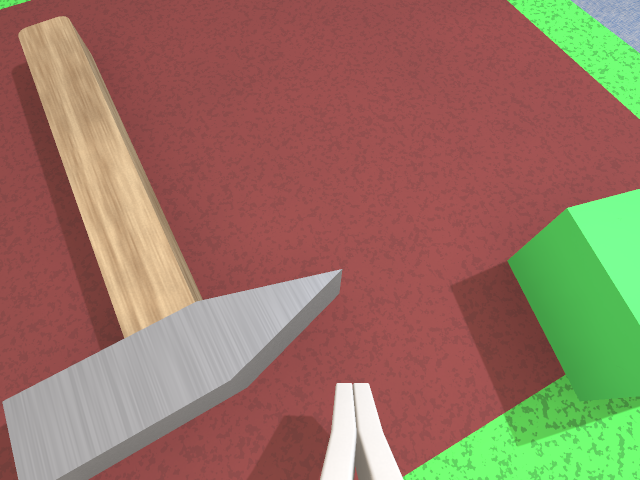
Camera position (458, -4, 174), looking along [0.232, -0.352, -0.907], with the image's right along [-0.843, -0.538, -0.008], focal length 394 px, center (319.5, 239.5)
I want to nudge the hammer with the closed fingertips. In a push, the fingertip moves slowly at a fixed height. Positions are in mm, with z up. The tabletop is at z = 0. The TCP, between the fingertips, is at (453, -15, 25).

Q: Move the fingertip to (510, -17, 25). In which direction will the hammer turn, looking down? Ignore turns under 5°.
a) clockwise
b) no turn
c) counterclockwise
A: c
